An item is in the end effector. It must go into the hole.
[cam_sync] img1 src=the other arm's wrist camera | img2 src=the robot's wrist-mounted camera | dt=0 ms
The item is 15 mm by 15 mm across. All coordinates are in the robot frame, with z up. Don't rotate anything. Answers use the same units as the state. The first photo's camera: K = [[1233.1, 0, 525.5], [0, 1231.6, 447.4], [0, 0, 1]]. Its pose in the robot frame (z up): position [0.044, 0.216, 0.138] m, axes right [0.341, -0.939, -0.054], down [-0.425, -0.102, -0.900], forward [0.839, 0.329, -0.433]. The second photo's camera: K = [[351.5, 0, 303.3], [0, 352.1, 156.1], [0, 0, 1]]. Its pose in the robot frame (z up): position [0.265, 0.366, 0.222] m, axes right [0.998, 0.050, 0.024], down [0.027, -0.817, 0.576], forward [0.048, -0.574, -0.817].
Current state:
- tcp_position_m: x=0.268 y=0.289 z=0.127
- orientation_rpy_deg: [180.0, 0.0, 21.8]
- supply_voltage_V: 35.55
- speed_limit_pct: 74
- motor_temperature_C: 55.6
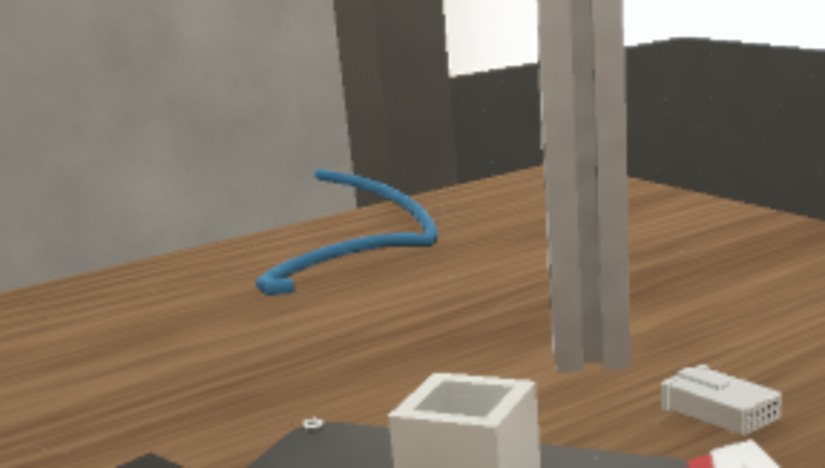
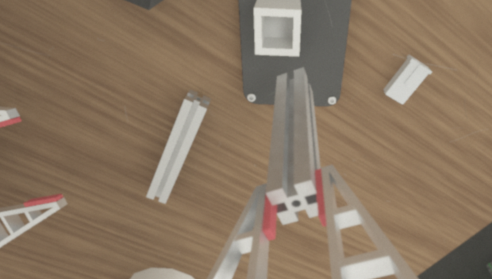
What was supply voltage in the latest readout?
35.55 V
